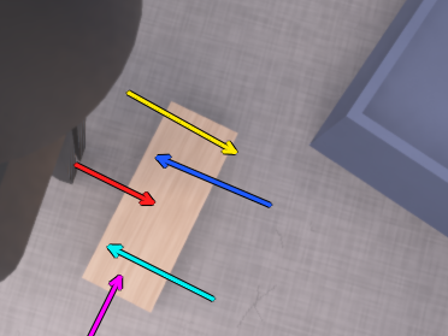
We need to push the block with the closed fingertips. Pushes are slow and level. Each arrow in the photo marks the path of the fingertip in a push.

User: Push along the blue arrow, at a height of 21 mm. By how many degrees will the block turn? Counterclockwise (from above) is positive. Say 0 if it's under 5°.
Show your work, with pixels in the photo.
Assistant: The push goes from [269, 204] to [158, 157].
In the photo, it goes mostly left.
The center of mass is at [160, 208].
The push's line passes above the center of mass.
Pushing left, above the center of mass, turns it counterclockwise.
Answer: 35
